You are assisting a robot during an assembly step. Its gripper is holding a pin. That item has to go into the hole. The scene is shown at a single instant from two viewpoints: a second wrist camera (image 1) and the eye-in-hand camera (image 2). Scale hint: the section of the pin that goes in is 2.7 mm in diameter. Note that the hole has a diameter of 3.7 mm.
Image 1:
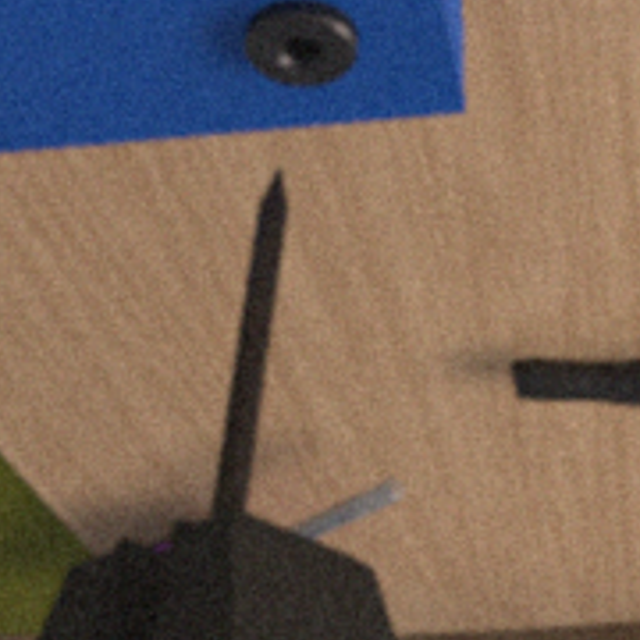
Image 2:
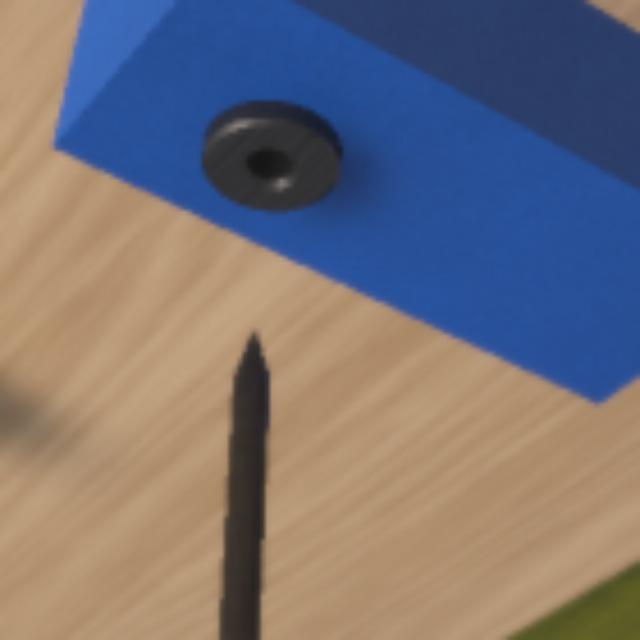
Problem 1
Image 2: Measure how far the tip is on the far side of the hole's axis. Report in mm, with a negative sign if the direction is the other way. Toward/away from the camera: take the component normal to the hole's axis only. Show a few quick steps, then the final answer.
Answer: Image 2: tip at (254, 332), hole at (270, 169)
Image 1: tip at (279, 169), hole at (300, 54)
Let g be the gap along the axis, d the offset away from image 2's camera, and s the offset to the right in image 2
s ≈ 0.1 mm
In image 2 it looks 12.0 mm out along the axis: 0.75 g + 0.67 d = 12.0
In image 1 it looks 10.4 mm out along the axis: 0.76 g - 0.48 d + 0.45 s = 10.4
Solving: g = 14.6 mm, d = 1.6 mm
Final answer: 1.6
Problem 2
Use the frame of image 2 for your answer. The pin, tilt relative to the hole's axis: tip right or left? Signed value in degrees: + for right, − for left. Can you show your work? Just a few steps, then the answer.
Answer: Tip at (254, 332)
20 mm back along its center line: (242, 575)
If it were straight, that would be at (229, 570)
The difference has a component of 13.1 px right
At about 14.86 px/mm, that's 13.1 / 14.86 = 0.9 mm
Its tail end leans asin(0.9 / 20) = 3° that way, so its tip points left
Final answer: -3
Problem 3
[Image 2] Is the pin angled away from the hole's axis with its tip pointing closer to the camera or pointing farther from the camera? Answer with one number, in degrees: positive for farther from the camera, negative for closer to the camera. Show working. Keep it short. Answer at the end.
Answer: If it were straight, the pin would be seen about 54° from end-on
It's seen about 56° from end-on
Its tail end leans 56 - 54 = 2° farther from the camera, so its tip points closer to the camera
Final answer: -2
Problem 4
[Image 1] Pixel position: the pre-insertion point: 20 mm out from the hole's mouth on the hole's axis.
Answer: (288, 225)
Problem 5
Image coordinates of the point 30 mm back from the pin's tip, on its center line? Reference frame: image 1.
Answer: (233, 475)
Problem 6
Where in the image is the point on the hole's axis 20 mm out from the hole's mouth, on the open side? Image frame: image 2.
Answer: (247, 379)
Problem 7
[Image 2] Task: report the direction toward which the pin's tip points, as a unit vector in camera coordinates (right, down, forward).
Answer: [0.02, -0.79, 0.61]
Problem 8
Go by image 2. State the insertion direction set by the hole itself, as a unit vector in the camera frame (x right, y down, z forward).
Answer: [0.06, -0.77, 0.64]
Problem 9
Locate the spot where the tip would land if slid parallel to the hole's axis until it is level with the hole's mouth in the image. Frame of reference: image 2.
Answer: (270, 183)
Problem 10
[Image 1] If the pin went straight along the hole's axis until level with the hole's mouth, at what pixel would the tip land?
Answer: (289, 45)
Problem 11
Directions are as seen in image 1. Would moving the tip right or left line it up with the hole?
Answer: Right
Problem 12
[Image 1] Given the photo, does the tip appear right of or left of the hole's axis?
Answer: Left
